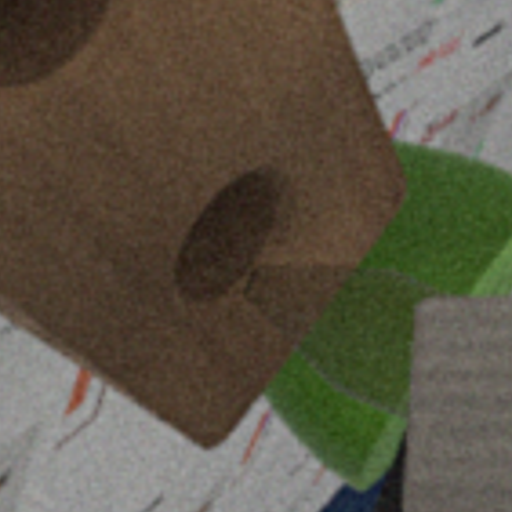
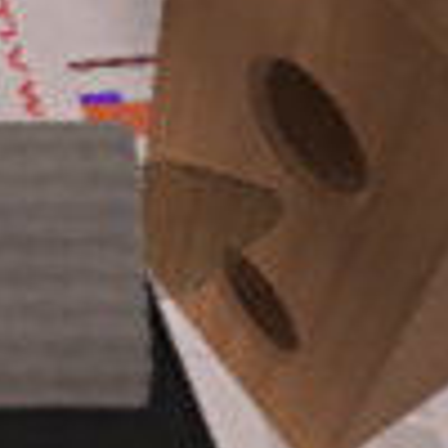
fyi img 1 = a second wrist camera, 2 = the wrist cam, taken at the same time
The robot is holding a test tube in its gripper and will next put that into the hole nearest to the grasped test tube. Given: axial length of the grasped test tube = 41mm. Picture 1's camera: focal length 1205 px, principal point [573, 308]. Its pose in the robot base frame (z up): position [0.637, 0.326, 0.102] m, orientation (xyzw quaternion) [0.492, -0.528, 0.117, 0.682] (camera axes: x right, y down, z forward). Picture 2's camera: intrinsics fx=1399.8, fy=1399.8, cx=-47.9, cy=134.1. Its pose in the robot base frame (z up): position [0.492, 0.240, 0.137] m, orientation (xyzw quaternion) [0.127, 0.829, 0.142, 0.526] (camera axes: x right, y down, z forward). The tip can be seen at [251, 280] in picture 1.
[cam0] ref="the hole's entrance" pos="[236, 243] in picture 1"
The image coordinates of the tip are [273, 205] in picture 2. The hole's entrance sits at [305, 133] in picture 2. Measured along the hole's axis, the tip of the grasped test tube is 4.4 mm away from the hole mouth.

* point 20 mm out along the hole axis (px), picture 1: [450, 372]
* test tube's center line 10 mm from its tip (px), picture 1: [378, 335]
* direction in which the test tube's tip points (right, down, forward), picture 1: [-0.91, -0.41, -0.12]
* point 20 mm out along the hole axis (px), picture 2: [80, 274]
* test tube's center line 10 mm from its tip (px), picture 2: [157, 229]
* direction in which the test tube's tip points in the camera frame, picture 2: [0.91, -0.15, 0.40]
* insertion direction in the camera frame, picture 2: [0.84, -0.49, 0.23]
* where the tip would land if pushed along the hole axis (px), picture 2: [320, 175]
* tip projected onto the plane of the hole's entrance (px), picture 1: [204, 251]
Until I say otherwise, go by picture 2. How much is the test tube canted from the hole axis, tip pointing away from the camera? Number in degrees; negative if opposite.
+14.3
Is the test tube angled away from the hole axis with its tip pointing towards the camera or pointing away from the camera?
away
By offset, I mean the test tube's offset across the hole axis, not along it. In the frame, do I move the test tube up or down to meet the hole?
up
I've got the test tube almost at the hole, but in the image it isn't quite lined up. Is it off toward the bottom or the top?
bottom
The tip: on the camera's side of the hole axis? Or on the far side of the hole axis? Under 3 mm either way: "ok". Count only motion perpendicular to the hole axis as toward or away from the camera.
ok
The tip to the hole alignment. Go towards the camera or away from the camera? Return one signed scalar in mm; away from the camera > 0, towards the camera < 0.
-1.9
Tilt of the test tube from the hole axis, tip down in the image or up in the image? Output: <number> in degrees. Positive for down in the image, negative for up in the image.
+16.9
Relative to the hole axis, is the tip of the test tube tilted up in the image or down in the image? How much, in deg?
down, 16.9°
